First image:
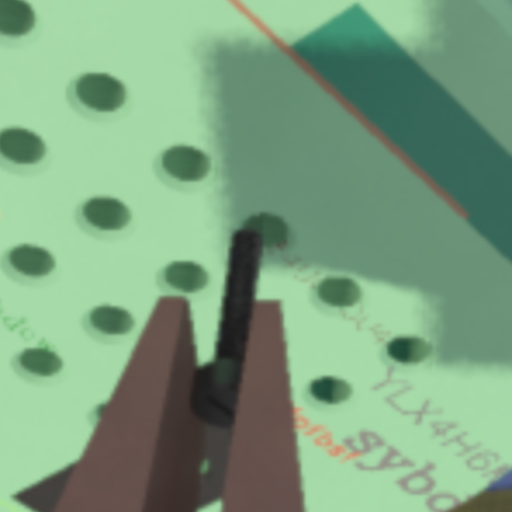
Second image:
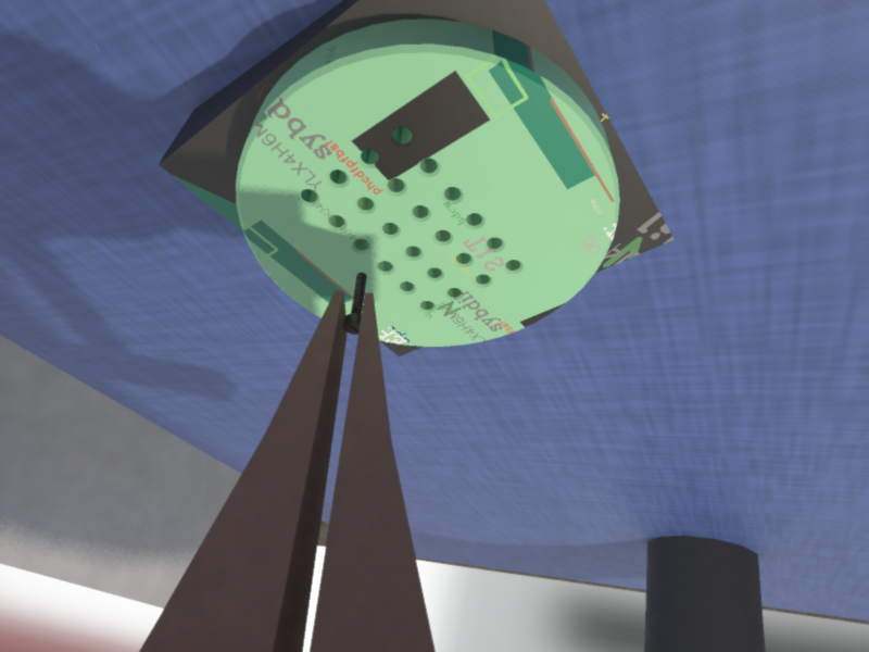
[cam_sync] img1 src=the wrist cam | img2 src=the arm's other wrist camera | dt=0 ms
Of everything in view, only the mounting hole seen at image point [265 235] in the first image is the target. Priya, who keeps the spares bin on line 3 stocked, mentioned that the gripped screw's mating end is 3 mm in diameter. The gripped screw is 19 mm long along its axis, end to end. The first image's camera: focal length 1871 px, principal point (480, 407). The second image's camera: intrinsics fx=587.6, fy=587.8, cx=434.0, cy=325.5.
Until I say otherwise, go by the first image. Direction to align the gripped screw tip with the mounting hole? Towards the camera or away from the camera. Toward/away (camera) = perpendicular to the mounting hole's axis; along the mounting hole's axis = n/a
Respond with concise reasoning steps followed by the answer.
The first image: leading end at (247, 238), mounting hole at (265, 235)
The second image: leading end at (362, 275), mounting hole at (361, 246)
Let g be the gap along the axis, d the offset away from the first image's camera, and s the offset to the right in the first image
s ≈ -1.5 mm
In the first image it looks 0.5 mm out along the axis: 0.72 g + 0.7 d = 0.5
In the second image it looks 8.1 mm out along the axis: 0.69 g - 0.73 d - 0.02 s = 8.1
Solving: g = 6.0 mm, d = -5.4 mm
=> Away
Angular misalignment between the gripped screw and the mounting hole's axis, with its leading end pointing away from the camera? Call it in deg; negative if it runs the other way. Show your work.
Leading end at (247, 238)
10 mm back along its center line: (235, 323)
If it were straight, that would be at (235, 323)
The difference has a component of 0.2 px towards the camera
At about 7.85 px/mm, that's 0.2 / 7.85 = 0.0 mm
Its rear end leans asin(0.0 / 10) = 0° that way
=> 0
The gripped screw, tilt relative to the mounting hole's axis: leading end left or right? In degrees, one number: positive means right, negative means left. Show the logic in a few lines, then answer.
Leading end at (247, 238)
10 mm back along its center line: (235, 323)
If it were straight, that would be at (235, 323)
The difference has a component of 0.6 px right
At about 11.87 px/mm, that's 0.6 / 11.87 = 0.1 mm
Its rear end leans asin(0.1 / 10) = 1° that way, so its leading end points left
=> -1
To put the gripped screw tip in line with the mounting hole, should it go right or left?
Right
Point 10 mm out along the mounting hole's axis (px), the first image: (253, 315)
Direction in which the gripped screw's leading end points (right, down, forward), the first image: [0.02, -0.77, 0.64]
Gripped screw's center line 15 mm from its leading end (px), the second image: (355, 315)
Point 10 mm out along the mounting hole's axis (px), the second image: (357, 271)
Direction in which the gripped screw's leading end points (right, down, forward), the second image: [0.03, -0.77, 0.64]
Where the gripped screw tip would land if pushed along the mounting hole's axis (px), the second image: (364, 260)
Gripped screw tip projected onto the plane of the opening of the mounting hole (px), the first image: (254, 191)
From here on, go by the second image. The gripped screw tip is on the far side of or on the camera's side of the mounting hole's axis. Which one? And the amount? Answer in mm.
Far side, 5.4 mm
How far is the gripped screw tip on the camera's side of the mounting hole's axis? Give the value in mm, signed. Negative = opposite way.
-5.4
